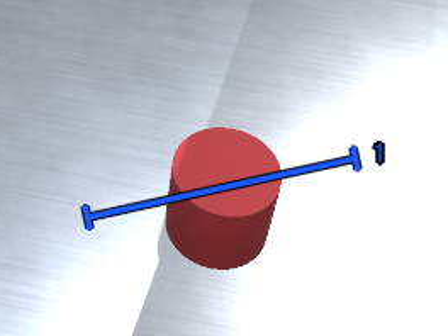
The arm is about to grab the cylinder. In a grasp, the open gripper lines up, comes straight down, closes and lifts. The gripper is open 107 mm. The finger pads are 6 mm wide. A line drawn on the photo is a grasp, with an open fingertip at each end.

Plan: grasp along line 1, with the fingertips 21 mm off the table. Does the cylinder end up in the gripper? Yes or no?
Yes
